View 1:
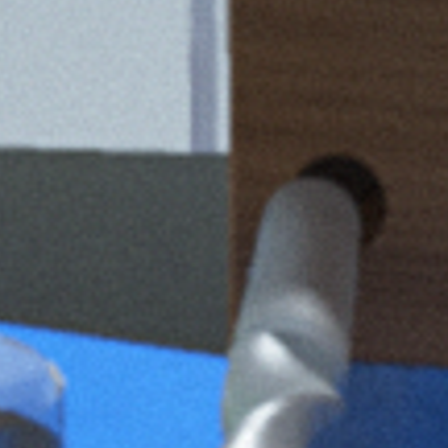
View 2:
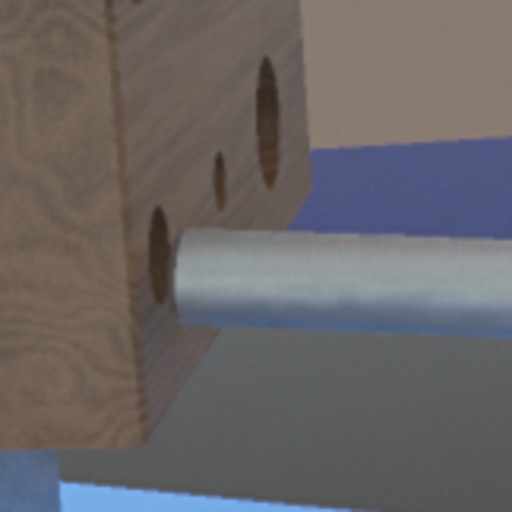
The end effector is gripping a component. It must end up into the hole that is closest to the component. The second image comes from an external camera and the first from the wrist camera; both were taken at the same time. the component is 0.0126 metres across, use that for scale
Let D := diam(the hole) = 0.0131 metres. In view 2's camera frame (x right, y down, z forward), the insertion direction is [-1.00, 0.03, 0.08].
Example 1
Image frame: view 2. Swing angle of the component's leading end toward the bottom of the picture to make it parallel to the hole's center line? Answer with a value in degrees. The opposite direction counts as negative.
3.4

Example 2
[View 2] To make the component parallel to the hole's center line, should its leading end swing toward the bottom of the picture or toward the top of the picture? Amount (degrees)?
Down, 3.4°

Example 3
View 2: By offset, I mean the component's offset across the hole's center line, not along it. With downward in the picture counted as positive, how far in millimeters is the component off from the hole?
+2.8 mm

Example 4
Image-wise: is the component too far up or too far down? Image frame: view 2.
Too far down

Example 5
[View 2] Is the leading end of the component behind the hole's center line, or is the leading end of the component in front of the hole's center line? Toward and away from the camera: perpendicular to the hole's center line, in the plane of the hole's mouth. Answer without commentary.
In front

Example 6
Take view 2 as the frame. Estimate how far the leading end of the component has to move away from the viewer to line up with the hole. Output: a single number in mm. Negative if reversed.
2.6
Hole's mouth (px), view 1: (338, 205)
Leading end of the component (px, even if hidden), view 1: (312, 224)
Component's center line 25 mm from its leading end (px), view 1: (302, 284)
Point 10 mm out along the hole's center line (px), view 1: (335, 222)
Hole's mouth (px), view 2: (159, 255)
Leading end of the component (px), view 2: (175, 276)
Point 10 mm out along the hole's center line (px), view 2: (234, 253)
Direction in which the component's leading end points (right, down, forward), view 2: [-1.00, -0.03, 0.07]
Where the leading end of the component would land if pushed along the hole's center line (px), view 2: (155, 277)
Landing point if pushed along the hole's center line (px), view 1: (313, 219)

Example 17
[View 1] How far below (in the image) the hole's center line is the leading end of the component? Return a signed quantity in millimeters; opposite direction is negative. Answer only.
1.8

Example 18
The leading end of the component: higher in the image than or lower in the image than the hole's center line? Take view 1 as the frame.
Lower

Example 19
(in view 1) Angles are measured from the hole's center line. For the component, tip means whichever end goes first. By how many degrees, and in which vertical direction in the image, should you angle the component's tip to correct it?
3.5° down

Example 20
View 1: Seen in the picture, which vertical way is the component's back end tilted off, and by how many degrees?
Down, 3.5°

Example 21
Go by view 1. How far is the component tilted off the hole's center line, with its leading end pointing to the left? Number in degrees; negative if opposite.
-0.3
